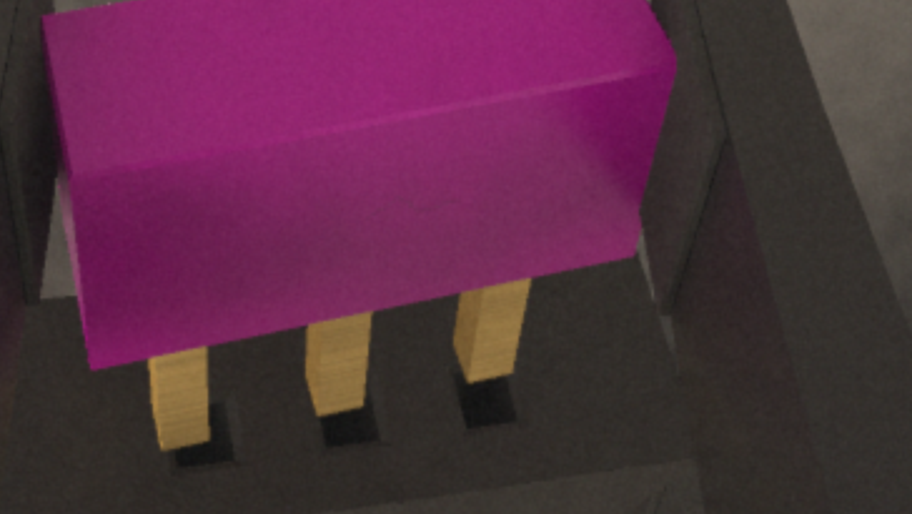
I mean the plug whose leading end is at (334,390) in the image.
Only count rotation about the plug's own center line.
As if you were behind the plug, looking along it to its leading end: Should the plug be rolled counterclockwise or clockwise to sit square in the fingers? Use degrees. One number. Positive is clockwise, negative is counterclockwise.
14.6
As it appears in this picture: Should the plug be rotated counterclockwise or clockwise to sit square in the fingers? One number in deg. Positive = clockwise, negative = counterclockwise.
14.6
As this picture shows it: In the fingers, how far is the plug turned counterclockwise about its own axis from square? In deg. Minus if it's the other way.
14.6
